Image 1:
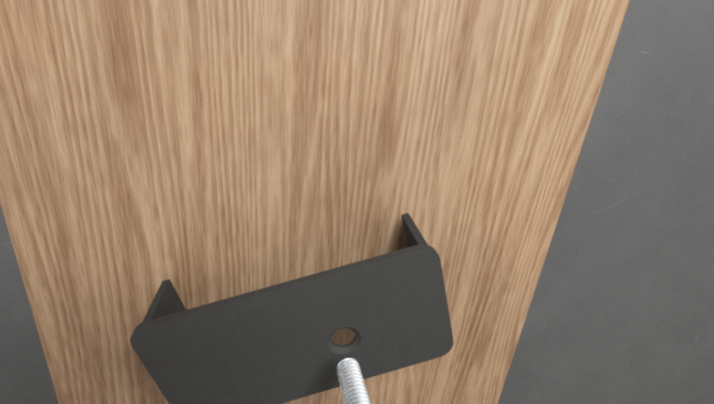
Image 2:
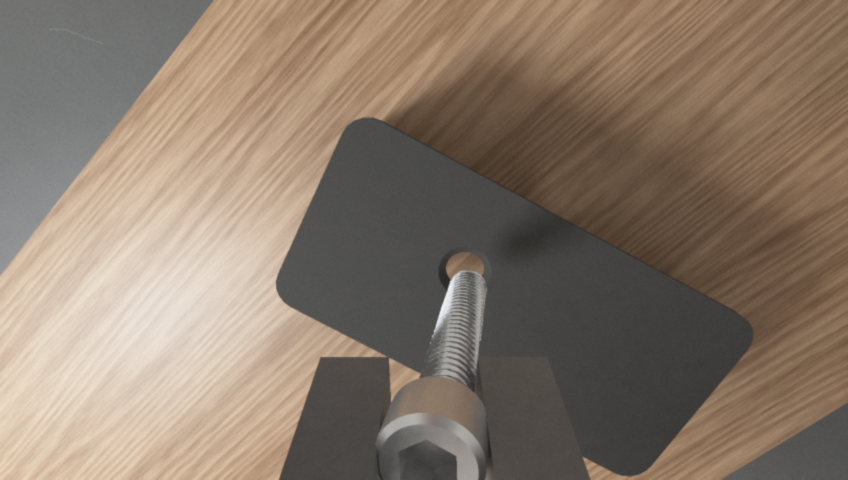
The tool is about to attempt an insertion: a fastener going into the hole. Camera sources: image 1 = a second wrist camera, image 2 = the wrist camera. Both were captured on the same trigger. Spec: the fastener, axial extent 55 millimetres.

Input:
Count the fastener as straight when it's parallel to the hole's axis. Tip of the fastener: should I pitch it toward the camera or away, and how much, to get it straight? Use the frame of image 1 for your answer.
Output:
Toward, 3°

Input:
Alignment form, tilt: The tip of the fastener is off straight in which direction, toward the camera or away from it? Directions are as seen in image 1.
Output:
The tip is off straight by 3° away from the camera.

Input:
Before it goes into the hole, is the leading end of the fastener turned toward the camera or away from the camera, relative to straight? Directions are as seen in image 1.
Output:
away

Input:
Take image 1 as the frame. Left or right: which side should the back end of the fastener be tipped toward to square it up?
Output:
Left

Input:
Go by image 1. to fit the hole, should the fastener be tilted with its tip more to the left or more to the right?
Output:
right

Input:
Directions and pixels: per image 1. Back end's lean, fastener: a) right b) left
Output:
a

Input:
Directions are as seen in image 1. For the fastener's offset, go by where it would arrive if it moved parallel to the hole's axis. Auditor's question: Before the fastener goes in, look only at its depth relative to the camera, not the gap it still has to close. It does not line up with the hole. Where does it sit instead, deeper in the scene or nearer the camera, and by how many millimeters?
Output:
Deeper in the scene, 1.0 mm
